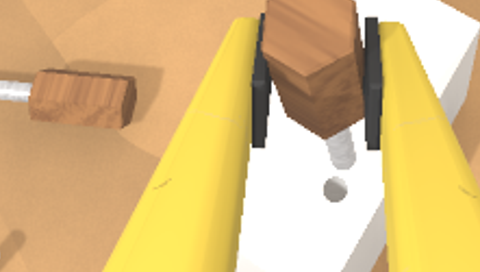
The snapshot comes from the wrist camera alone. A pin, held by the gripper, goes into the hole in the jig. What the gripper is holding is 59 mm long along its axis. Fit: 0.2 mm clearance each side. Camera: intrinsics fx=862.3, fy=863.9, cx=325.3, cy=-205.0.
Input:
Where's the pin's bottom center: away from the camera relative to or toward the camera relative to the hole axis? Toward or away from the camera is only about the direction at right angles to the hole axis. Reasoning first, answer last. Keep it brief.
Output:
Bottom at [343, 158], hole at [335, 189]
Gap along the axis ≈ 25.9 mm
Pushed straight in, it lands at [346, 198]
Its miss has a component of 9.9 px toward the camera
Scale that way ≈ 4.86 px/mm
Offset = 9.9 / 4.86 = 2.0 mm
Answer: toward

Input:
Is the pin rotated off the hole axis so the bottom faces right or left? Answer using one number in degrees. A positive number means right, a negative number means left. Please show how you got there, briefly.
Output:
Bottom at [343, 158]
50 mm back along its center line: [315, 50]
If it were straight, that would be at [335, 45]
The difference has a component of 20.3 px left
At about 6.64 px/mm, that's 20.3 / 6.64 = 3.1 mm
Its back end leans asin(3.1 / 50) = 4° that way, so its bottom points right
Answer: 4
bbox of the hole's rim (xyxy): [322, 176, 347, 202]
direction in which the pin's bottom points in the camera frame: [0.10, 0.64, 0.76]
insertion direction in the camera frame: [0.04, 0.65, 0.75]
